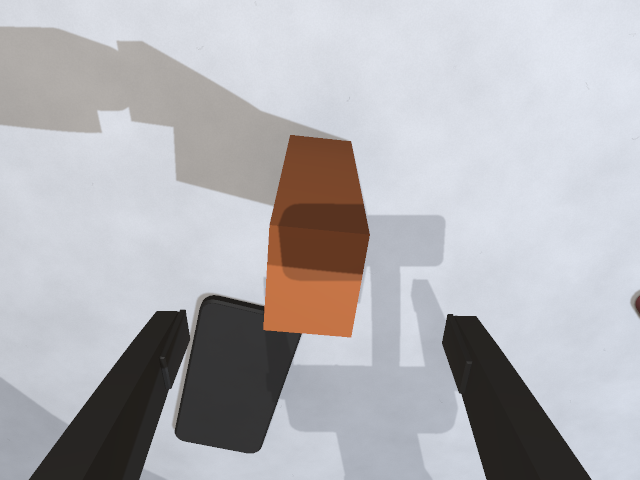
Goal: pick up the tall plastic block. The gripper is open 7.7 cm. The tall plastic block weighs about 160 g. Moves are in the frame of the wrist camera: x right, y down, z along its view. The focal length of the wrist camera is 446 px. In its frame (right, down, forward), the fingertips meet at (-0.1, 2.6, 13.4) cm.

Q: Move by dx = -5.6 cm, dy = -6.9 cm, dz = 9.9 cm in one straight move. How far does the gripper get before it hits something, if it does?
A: About 5.1 cm
